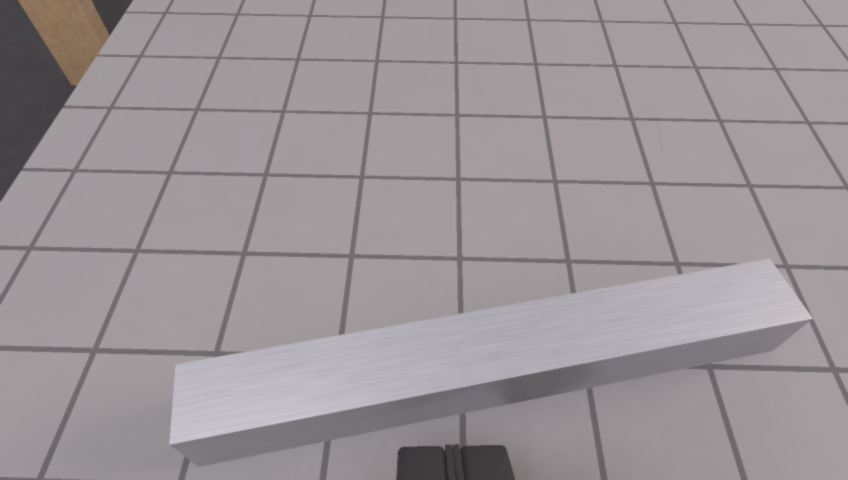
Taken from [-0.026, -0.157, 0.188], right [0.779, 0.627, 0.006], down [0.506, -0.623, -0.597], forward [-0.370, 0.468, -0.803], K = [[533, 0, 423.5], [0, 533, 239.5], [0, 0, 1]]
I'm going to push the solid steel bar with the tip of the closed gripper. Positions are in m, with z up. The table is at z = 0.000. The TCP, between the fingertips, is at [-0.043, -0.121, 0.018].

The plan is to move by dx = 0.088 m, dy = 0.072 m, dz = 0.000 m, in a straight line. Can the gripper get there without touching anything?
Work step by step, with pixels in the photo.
Path of the gripper's tip: [452, 474] to [829, 472]
Height above the table: 0.018 m to 0.018 m
Nothing is in the way.
Answer: Yes.
